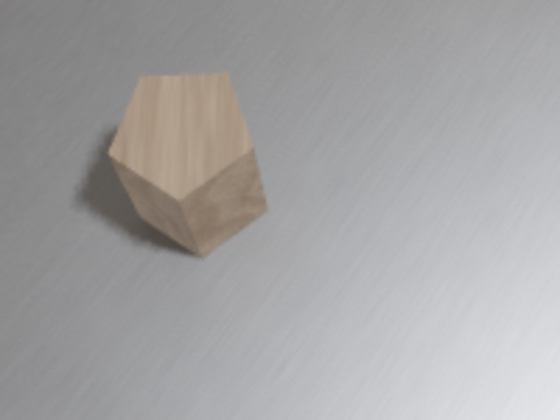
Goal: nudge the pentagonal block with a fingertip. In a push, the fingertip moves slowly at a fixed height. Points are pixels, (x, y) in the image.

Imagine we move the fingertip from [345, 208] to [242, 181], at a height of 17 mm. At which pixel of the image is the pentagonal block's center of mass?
[194, 163]

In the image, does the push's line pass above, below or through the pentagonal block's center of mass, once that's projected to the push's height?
Through it

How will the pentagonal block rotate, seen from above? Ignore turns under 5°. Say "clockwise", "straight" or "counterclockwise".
straight
